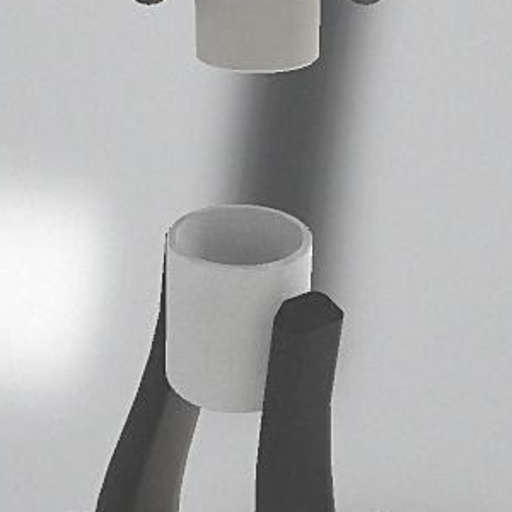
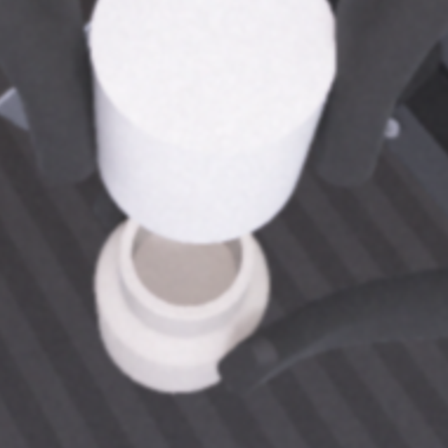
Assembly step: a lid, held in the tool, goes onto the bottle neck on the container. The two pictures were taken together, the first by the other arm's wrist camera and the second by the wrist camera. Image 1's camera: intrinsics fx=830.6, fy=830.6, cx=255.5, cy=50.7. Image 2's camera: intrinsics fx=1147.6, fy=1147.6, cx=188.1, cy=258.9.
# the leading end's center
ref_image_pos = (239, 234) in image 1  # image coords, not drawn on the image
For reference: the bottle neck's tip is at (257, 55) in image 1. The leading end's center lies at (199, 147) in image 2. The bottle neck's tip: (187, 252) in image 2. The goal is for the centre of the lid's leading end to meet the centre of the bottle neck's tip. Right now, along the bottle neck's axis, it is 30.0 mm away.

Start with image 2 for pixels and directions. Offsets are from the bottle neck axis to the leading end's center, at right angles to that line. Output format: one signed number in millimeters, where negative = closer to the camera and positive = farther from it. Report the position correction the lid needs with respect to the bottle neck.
-3.6

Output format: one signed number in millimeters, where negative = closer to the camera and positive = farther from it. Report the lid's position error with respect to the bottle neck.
3.6

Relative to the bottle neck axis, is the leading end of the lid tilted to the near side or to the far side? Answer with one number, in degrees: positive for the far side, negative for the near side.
-2.4

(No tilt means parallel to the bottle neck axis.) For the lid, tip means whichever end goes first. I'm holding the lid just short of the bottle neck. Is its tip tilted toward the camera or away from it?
Toward the camera.
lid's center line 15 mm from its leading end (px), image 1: (237, 315)
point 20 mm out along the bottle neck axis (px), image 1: (257, 172)
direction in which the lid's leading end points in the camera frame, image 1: [0.03, -0.97, -0.24]
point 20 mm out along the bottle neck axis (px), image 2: (194, 205)
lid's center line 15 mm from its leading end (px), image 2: (207, 87)
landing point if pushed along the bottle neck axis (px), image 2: (187, 228)
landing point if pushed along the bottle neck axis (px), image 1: (238, 59)
